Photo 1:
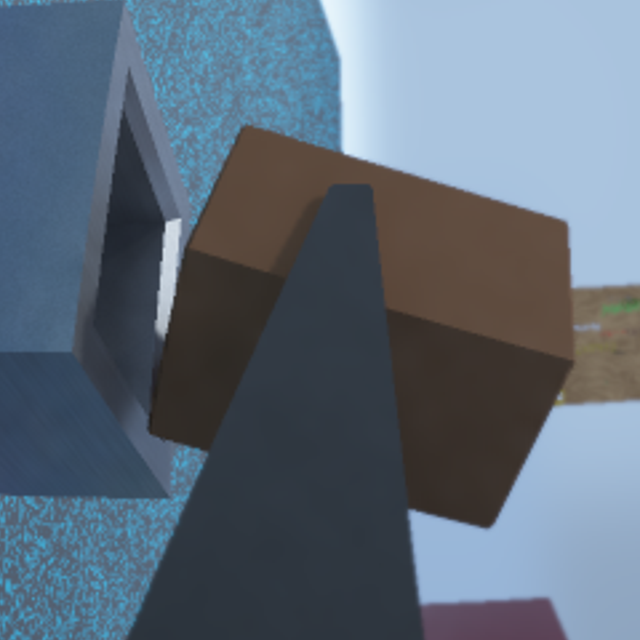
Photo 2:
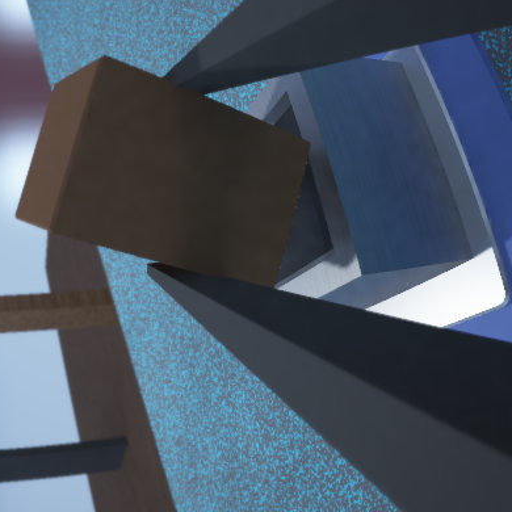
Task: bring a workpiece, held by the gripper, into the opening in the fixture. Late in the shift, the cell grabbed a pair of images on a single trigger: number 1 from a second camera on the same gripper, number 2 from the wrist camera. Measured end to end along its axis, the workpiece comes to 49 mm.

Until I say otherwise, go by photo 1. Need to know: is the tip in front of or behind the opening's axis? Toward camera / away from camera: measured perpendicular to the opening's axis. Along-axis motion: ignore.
in front
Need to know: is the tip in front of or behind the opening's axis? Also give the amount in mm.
5 mm in front
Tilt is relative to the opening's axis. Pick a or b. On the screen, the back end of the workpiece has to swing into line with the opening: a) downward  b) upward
b
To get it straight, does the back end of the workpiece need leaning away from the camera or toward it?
Toward the camera
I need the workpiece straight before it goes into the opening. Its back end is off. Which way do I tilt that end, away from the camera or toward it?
Toward the camera.
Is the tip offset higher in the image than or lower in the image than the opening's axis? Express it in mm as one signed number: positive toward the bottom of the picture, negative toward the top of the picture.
+2
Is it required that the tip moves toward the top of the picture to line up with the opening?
yes
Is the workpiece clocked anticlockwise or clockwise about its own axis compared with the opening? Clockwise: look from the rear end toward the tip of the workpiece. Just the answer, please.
clockwise
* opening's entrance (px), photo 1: [143, 263]
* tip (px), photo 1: [193, 274]
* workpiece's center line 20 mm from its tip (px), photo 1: [333, 317]
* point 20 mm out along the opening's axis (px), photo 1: [283, 259]
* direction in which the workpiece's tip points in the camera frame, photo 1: [-0.95, -0.29, -0.09]
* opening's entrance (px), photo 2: [270, 204]
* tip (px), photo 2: [251, 212]
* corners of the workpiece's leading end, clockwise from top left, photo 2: [232, 151], [310, 146], [273, 289], [200, 268]
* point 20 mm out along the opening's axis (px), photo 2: [195, 207]
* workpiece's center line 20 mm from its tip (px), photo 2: [177, 187]
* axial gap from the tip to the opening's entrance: 8 mm
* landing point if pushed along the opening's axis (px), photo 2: [281, 211]
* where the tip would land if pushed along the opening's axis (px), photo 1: [135, 275]
